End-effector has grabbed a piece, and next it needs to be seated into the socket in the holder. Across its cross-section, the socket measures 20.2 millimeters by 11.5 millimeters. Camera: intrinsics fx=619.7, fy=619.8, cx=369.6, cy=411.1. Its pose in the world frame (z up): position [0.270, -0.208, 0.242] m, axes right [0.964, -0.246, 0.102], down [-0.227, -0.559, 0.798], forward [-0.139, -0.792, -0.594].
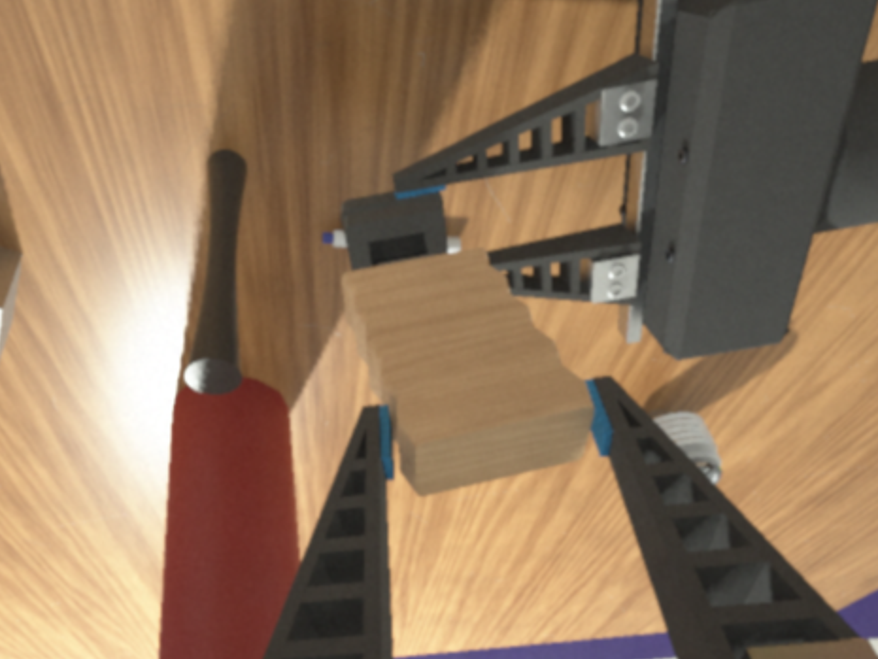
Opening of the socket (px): (398, 252)
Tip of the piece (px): (407, 272)
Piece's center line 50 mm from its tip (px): (457, 366)
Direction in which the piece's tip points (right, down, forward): [-0.23, -0.67, 0.71]
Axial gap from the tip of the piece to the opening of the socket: 18 mm
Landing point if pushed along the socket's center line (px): (402, 249)
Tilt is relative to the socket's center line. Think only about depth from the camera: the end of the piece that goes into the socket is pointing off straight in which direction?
Toward the camera
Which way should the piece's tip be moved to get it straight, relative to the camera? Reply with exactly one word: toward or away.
away
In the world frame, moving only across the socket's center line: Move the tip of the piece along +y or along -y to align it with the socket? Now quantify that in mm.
-y, 1 mm
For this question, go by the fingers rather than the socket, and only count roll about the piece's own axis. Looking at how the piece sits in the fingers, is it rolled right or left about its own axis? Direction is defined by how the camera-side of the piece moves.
Right
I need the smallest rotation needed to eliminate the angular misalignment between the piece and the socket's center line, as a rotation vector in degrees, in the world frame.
[-8, -9, 3]
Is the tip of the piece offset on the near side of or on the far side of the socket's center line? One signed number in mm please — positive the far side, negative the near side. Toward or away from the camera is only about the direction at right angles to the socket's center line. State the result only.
-1
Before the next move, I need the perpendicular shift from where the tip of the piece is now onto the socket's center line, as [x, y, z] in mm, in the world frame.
[-1.8, -0.7, 0.2]
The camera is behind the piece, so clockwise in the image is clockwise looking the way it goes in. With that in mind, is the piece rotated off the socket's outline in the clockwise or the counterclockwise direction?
It's rotated off in the clockwise direction.
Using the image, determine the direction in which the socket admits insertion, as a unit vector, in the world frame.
[0.00, -0.28, -0.96]
